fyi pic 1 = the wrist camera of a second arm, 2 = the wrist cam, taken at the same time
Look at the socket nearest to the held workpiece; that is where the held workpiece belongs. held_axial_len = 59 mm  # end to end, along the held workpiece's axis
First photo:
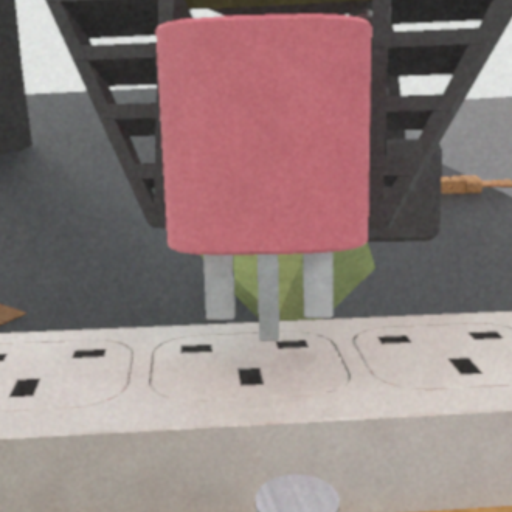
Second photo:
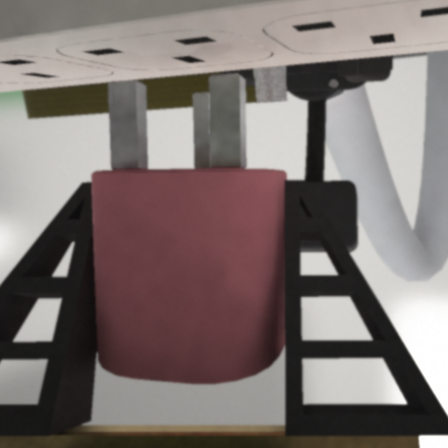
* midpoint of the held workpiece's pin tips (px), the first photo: [269, 327]
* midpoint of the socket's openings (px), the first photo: [247, 362]
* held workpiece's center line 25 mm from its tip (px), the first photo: [267, 209]
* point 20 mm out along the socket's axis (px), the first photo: [245, 274]
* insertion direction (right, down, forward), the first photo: [0.01, 0.92, 0.38]
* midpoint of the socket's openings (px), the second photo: [172, 54]
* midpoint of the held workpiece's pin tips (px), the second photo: [194, 88]
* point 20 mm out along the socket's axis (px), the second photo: [179, 143]
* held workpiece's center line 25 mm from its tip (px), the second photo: [197, 198]
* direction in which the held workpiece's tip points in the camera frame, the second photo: [-0.01, -1.00, -0.05]
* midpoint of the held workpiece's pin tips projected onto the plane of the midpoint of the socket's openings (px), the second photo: [191, 52]
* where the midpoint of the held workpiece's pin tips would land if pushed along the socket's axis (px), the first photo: [269, 361]
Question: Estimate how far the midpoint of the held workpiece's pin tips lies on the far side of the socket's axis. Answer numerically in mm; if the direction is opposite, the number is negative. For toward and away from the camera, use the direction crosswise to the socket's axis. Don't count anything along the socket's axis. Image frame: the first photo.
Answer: 0.3
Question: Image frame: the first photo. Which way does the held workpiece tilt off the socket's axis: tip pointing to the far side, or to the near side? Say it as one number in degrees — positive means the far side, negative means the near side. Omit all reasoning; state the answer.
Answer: -6
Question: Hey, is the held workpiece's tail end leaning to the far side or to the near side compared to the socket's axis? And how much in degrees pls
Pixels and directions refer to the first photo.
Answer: 6° to the far side
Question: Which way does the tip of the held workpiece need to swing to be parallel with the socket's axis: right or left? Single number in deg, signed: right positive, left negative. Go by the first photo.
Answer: -1
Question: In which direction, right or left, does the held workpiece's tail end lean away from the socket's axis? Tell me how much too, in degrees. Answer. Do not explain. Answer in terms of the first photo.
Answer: 1° left
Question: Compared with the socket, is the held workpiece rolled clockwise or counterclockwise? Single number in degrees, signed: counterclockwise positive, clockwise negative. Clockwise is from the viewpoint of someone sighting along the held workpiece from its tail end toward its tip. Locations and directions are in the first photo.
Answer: -6
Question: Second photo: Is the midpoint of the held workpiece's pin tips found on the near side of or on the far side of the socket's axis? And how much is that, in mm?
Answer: 2.3 mm to the near side
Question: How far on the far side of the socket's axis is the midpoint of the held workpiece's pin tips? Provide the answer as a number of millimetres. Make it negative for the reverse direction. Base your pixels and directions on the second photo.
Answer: -2.3
